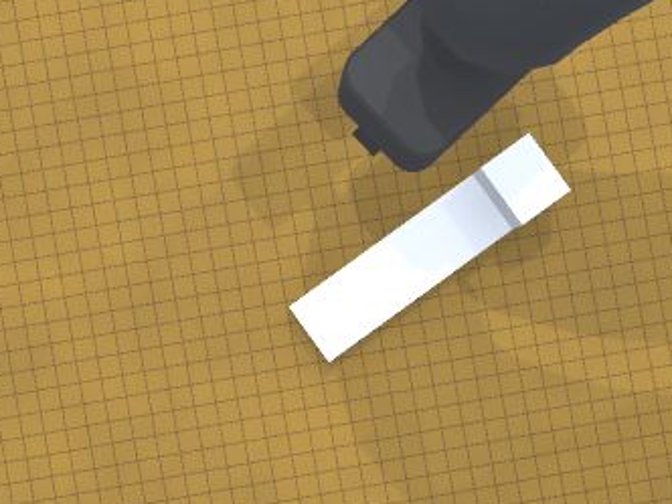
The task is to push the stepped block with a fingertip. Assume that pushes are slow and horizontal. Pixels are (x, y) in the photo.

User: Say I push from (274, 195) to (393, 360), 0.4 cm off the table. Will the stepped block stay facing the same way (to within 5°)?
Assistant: No.
